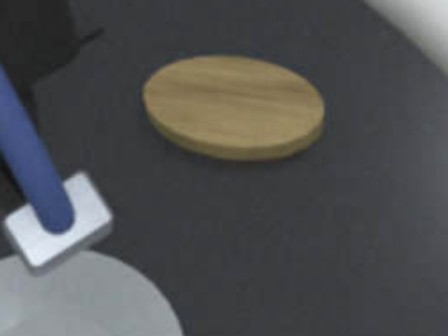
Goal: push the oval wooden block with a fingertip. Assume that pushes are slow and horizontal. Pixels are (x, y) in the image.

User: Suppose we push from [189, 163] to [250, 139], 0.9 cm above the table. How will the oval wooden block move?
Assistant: It slides, and turns counterclockwise by about 25° (seen from above).

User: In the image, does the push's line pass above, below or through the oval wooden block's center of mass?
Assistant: Below it

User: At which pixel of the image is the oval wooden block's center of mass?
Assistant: [233, 106]
